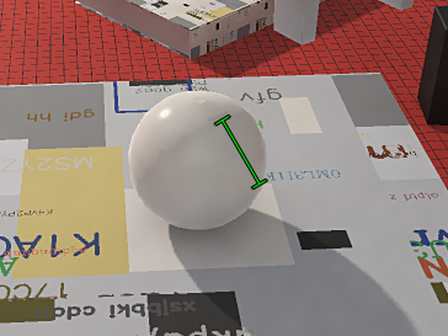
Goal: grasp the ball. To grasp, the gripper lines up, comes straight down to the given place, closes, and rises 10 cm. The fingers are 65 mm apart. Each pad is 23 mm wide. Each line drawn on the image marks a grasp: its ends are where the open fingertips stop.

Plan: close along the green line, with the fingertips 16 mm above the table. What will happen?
A finger hits the ball on the way in.
